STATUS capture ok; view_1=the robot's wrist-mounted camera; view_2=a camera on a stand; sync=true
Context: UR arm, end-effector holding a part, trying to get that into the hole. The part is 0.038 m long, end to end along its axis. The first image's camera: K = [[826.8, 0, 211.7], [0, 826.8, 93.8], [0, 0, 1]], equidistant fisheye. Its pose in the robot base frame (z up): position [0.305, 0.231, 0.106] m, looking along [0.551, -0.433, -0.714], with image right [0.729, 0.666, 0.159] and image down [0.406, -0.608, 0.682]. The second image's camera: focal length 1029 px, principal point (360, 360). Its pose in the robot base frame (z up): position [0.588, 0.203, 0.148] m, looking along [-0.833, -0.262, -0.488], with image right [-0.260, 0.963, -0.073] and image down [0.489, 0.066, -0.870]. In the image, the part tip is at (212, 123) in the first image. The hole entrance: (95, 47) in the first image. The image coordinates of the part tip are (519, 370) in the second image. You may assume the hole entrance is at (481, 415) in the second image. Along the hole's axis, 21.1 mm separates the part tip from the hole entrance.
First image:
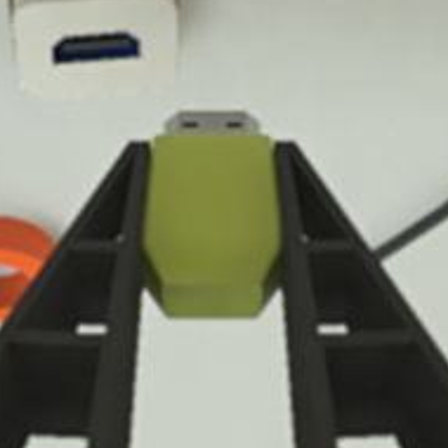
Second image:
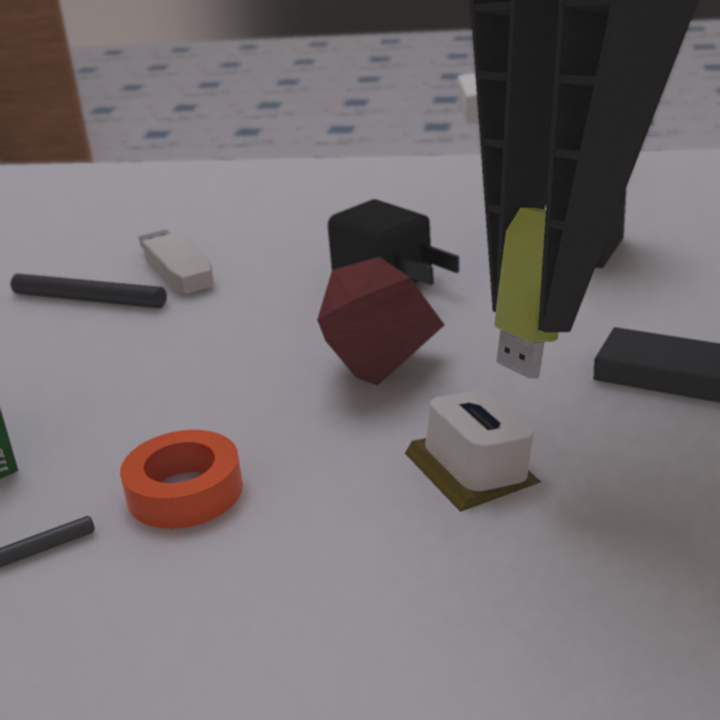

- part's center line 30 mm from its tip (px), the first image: (212, 254)
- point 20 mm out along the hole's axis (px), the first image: (102, 119)
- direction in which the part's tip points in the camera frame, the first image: [0.00, -0.48, 0.88]
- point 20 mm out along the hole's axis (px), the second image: (490, 346)
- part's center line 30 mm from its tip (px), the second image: (536, 246)
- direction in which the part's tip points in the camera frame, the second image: [-0.09, 0.96, 0.25]
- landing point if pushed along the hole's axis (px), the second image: (509, 446)
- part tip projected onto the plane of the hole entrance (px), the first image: (191, 48)
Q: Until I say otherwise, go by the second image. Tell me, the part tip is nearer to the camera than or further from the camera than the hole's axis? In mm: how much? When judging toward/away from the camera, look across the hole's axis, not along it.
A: nearer, 14 mm
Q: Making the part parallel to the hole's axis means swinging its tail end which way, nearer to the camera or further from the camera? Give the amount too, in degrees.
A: nearer, 11 deg
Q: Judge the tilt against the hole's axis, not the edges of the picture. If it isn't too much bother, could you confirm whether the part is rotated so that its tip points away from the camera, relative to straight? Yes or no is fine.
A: No
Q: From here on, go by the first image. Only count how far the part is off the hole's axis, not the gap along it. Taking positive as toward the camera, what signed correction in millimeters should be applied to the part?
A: +4 mm
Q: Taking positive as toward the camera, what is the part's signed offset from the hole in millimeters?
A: -4 mm
